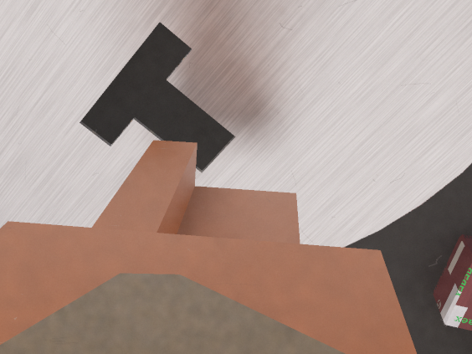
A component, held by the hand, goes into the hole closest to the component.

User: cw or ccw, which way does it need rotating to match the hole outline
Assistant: cw
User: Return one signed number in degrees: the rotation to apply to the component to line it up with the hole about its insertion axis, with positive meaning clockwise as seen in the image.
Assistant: 38
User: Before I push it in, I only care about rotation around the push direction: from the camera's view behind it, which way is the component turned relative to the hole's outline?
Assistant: Counterclockwise
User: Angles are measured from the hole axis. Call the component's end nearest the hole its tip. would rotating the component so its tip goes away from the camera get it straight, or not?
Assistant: no
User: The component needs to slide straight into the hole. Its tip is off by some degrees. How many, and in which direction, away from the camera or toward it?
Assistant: 10 degrees, away from the camera.
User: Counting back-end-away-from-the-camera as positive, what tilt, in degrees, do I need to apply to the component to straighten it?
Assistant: 10 degrees
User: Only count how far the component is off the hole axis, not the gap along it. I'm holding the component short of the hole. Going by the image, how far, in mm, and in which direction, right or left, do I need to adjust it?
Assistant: 17.2 mm, left
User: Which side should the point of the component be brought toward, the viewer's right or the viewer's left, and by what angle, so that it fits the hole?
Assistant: The viewer's left, 4°
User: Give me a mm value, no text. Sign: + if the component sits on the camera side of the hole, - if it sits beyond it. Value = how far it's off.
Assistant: -13.4
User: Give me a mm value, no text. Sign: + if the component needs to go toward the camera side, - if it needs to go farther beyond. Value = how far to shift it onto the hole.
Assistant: 13.4
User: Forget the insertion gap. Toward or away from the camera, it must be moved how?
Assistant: Toward the camera
